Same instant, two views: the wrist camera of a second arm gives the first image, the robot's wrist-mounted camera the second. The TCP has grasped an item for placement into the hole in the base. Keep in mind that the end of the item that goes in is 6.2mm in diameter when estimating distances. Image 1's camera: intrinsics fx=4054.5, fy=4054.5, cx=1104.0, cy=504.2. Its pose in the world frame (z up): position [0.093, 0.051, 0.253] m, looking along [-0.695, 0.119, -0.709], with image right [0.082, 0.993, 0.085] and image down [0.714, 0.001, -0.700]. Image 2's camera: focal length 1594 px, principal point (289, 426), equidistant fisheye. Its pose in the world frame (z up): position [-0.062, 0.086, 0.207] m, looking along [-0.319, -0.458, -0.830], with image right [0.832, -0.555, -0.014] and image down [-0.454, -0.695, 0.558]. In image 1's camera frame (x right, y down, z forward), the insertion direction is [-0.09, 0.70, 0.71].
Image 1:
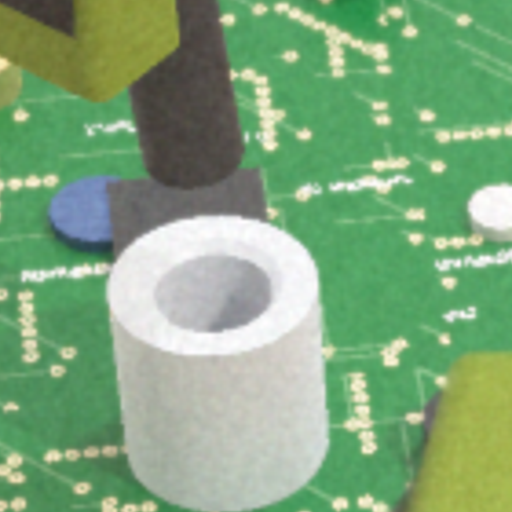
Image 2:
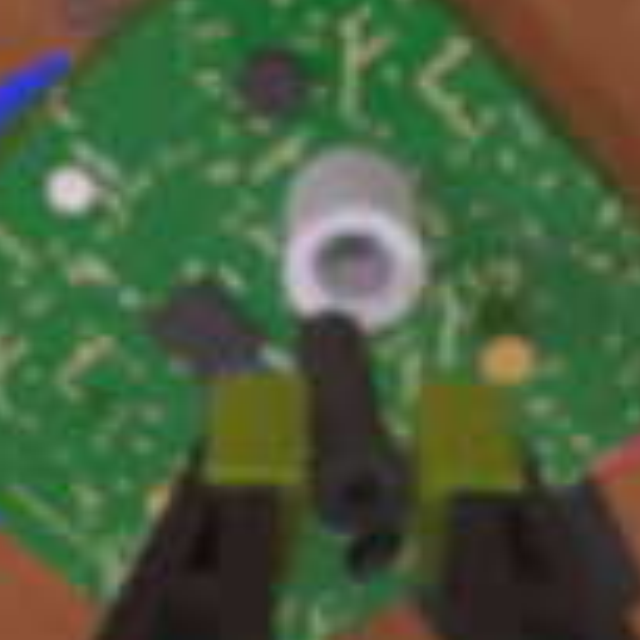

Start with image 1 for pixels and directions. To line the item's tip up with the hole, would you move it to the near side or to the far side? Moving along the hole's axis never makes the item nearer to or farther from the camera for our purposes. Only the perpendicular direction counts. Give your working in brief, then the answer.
Image 1: tip at (193, 153), hole at (212, 284)
Image 2: tip at (329, 338), hole at (354, 271)
Let g be the gap along the axis, d the offset away from image 1's camera, and s the offset to the right in image 1
s ≈ -0.4 mm
In image 1 it looks 8.1 mm out along the axis: 0.74 g + 0.67 d = 8.1
In image 2 it looks -2.5 mm across the axis (right is positive): -0.79 d - 0.61 s = -2.5
Solving: g = 7.8 mm, d = 3.5 mm
=> near side
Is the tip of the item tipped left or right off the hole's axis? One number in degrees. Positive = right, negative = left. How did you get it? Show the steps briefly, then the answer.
Tip at (193, 153)
10 mm back along its center line: (170, 34)
If it were straight, that would be at (180, 25)
The difference has a component of 11.2 px left
At about 17.18 px/mm, that's 11.2 / 17.18 = 0.7 mm
Its back end leans asin(0.7 / 10) = 4° that way, so its tip points right
=> 4
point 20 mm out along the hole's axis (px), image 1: (188, 33)
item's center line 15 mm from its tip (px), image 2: (348, 433)
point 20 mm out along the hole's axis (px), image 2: (359, 387)
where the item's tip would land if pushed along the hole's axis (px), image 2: (328, 295)
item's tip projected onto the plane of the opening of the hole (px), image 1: (202, 248)
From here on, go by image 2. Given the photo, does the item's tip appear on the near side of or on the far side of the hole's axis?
far side
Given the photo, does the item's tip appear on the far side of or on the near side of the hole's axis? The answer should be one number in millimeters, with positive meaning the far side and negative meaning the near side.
2.5
